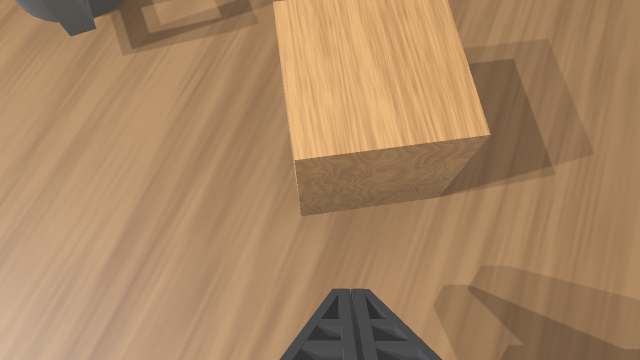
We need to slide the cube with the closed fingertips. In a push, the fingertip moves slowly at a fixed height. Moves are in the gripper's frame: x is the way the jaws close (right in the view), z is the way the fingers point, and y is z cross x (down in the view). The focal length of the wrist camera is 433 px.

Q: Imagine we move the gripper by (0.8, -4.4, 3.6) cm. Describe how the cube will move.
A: It slides along with almost no turn.
